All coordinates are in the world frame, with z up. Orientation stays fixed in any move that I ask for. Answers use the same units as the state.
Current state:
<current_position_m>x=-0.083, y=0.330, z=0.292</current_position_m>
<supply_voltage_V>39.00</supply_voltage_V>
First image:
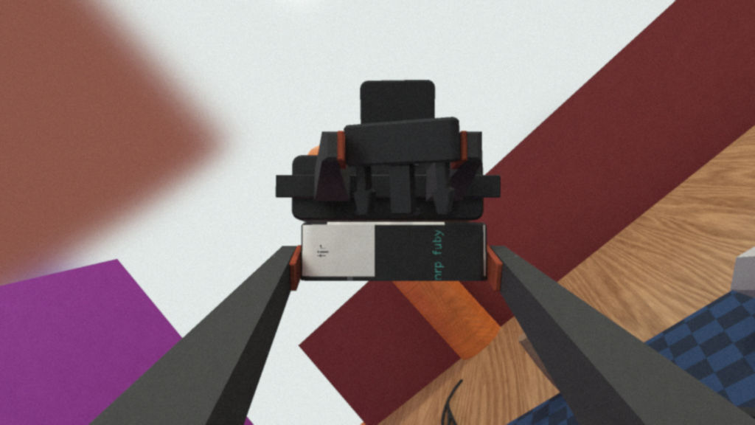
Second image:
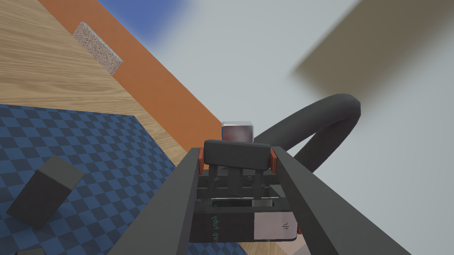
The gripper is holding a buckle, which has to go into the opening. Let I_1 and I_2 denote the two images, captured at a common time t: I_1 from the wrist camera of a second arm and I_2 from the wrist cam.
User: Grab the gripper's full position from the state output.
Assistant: x=-0.083, y=0.330, z=0.292
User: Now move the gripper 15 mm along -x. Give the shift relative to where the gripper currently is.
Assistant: x=-0.015, y=0.000, z=0.000
